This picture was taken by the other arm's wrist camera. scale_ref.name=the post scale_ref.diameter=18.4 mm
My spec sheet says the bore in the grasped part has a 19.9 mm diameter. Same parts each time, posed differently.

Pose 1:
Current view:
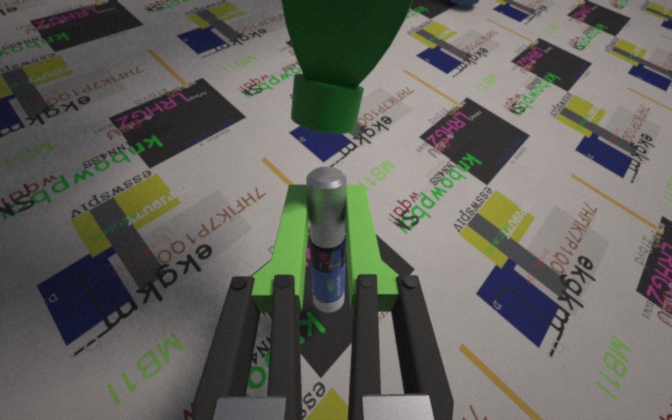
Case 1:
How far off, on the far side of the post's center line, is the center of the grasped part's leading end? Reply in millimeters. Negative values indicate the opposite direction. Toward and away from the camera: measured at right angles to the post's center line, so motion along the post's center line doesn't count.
2
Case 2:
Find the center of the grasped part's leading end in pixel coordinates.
(323, 122)

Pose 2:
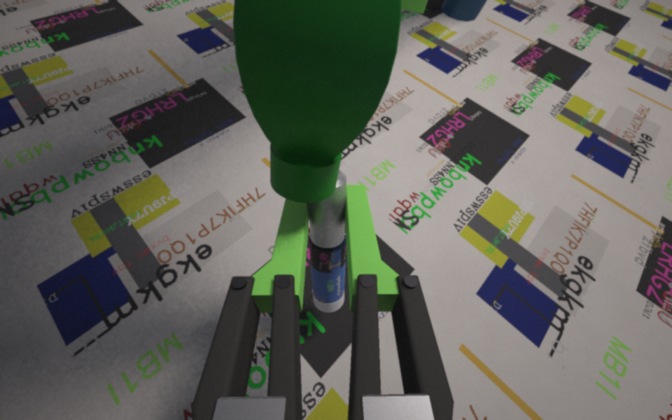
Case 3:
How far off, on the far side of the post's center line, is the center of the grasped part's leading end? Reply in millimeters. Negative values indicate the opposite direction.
-12
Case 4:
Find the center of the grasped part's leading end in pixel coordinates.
(303, 182)

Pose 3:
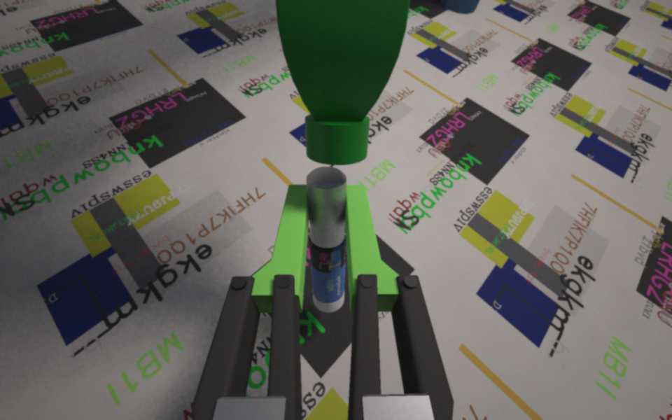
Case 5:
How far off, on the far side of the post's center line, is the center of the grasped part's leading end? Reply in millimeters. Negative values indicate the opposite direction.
1
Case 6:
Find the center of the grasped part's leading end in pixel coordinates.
(336, 154)

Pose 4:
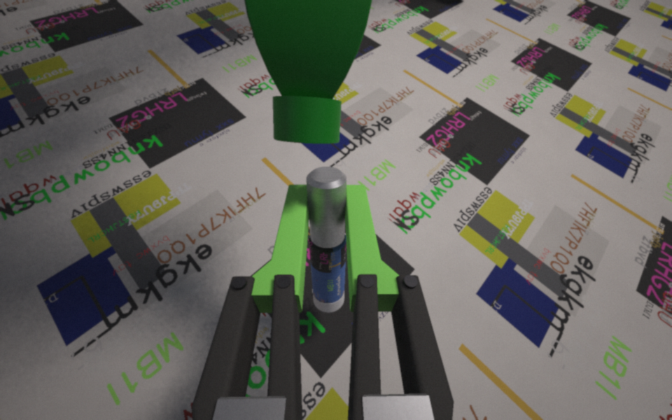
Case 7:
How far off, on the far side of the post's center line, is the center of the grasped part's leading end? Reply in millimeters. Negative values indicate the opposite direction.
-2
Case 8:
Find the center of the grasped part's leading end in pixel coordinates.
(306, 140)

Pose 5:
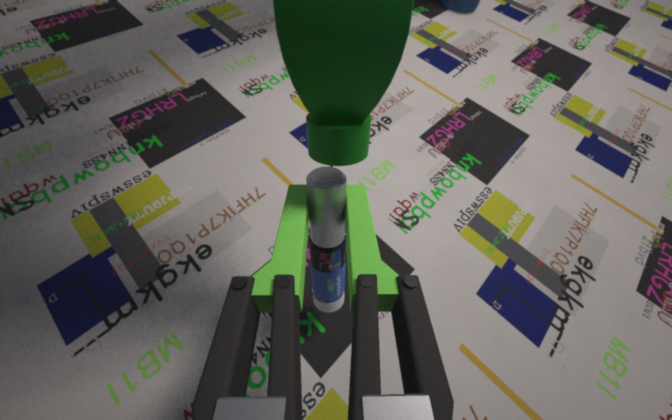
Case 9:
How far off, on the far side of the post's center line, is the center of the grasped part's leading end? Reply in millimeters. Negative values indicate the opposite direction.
2
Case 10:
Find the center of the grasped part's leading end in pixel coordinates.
(338, 152)

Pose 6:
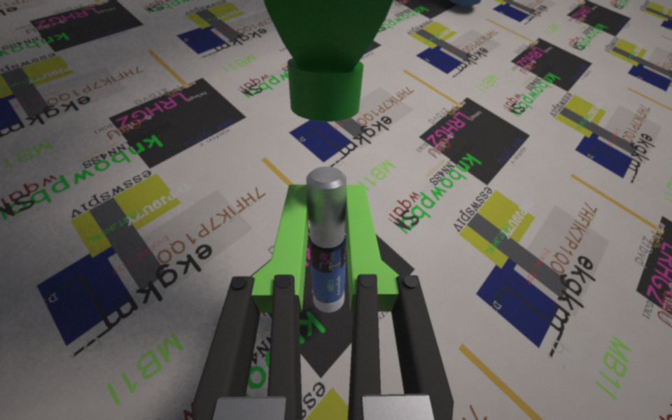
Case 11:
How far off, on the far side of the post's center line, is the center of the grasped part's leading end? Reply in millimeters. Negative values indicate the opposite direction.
0
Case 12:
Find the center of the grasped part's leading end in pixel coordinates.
(325, 107)

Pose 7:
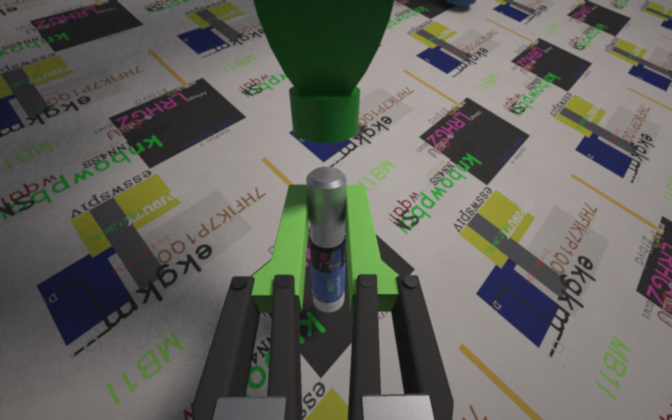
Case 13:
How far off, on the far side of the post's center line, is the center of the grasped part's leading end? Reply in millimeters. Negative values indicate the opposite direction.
0
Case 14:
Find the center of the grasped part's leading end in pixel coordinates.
(325, 130)

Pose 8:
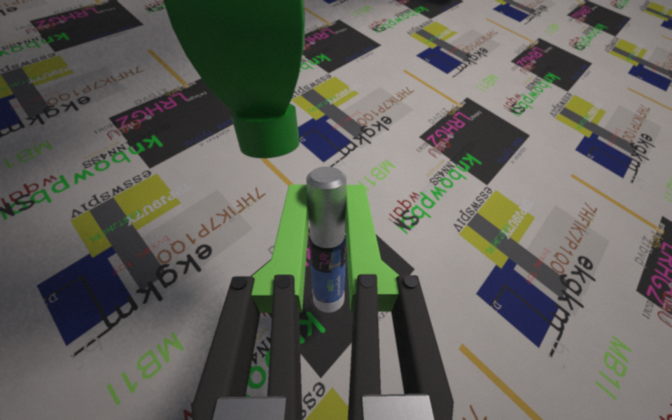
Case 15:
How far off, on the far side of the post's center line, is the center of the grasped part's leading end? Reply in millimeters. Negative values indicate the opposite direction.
11
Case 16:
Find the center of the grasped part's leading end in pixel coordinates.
(270, 145)
